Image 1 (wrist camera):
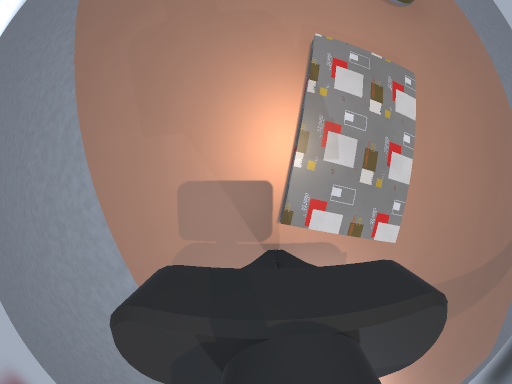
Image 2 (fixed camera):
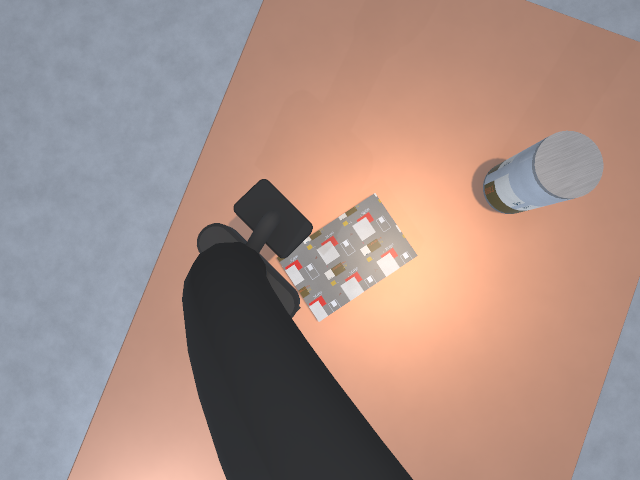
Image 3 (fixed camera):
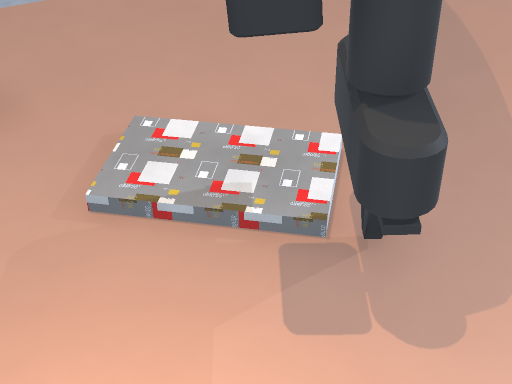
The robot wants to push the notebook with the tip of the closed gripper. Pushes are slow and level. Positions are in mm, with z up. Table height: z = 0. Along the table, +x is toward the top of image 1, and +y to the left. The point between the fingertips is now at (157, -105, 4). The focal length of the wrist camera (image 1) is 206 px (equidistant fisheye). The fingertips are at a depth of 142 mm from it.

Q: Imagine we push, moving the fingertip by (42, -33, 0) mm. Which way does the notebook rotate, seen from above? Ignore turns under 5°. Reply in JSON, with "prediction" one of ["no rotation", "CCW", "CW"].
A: {"prediction": "no rotation"}

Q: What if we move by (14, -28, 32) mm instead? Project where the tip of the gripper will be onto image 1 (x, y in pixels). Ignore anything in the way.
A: (329, 252)

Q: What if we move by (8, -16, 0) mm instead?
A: (297, 244)

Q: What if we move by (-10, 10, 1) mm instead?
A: (261, 269)
